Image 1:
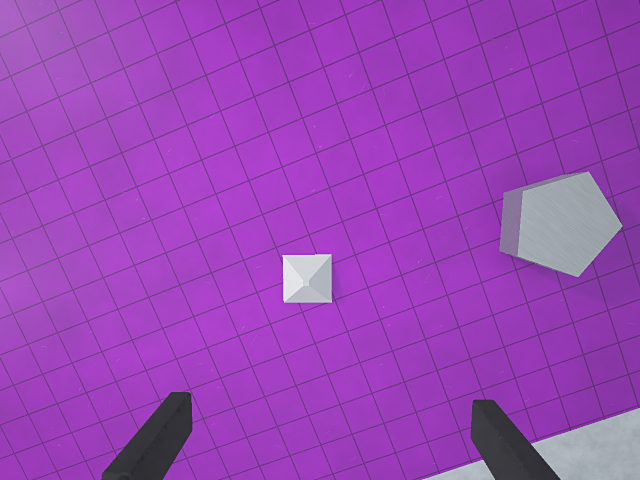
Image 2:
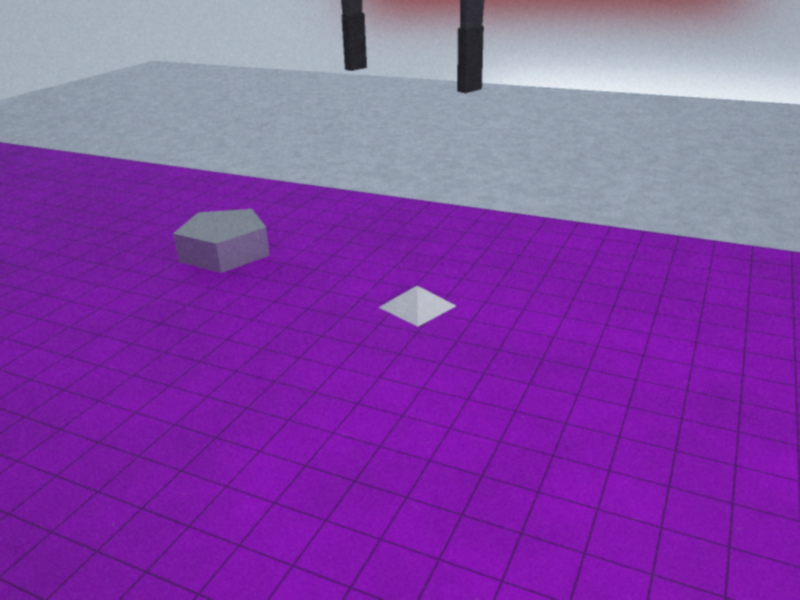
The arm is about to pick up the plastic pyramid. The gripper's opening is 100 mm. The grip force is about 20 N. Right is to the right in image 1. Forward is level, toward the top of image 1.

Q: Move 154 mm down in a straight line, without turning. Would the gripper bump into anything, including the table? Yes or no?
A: No
